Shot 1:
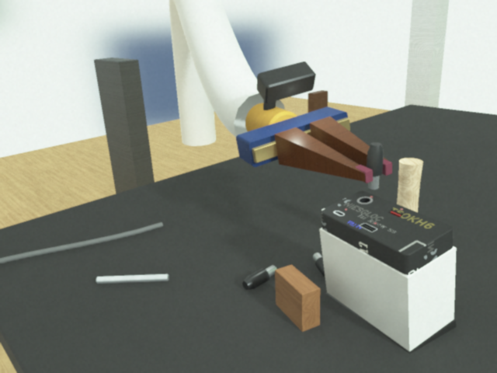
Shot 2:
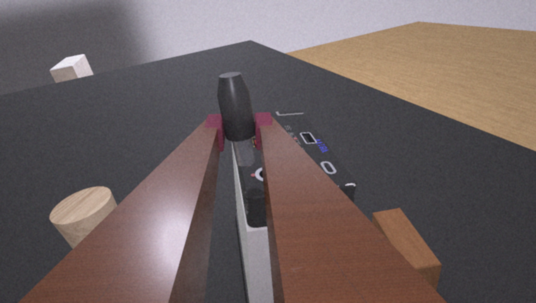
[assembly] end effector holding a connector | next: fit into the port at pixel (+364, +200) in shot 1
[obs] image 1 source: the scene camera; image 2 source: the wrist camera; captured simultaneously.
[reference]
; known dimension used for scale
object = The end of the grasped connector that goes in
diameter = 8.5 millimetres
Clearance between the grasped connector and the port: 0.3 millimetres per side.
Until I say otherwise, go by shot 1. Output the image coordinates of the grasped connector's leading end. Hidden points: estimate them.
(373, 188)

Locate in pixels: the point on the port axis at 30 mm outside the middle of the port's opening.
(362, 167)

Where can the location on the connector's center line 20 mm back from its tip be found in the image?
(374, 166)

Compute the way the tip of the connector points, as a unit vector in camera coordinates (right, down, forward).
[0.05, 0.91, 0.41]

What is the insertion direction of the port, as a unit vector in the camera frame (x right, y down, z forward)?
[0.17, 0.89, 0.42]

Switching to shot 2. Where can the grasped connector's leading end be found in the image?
(246, 163)

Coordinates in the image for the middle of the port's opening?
(269, 173)

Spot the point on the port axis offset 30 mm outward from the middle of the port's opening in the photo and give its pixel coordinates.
(268, 111)

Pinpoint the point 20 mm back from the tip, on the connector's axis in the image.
(238, 121)

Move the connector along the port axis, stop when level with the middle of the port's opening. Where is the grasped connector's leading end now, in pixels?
(247, 176)

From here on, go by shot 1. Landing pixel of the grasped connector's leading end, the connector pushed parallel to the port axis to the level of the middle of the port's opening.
(373, 195)

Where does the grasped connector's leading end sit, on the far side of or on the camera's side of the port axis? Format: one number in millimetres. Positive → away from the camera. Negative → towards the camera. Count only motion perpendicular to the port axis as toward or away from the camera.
7.1

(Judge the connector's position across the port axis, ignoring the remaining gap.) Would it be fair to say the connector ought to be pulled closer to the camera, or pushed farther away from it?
pulled

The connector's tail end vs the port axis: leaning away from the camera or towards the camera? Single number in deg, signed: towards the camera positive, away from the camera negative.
-3

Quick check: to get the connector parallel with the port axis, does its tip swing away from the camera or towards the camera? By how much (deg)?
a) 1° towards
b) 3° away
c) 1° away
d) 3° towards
b

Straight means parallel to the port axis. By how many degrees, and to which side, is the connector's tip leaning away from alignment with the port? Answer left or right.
6 degrees, left

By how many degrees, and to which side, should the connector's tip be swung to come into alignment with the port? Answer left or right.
6 degrees, right

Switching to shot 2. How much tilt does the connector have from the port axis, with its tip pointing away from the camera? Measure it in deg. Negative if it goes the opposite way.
-2
